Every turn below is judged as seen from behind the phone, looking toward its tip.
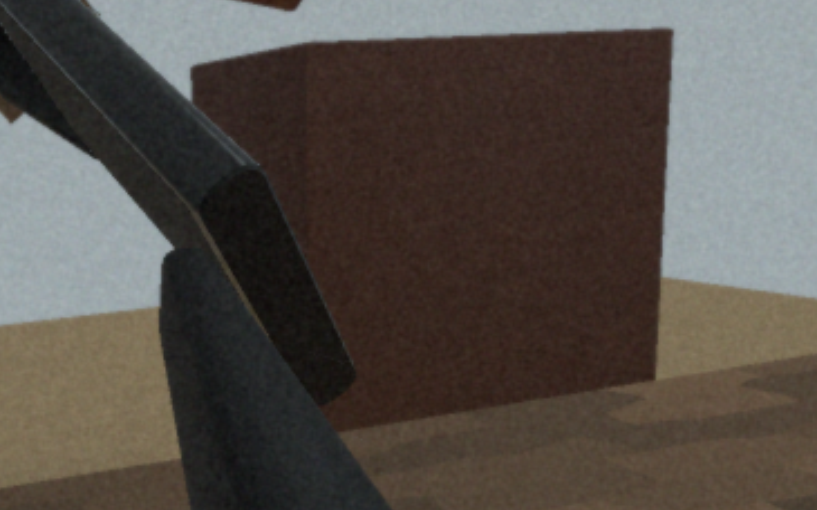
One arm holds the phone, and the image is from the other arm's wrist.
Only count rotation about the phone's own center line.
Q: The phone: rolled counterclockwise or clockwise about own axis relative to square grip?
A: Counterclockwise

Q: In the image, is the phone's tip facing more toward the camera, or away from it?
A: Toward

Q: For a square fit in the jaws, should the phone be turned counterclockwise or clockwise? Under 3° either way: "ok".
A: Clockwise
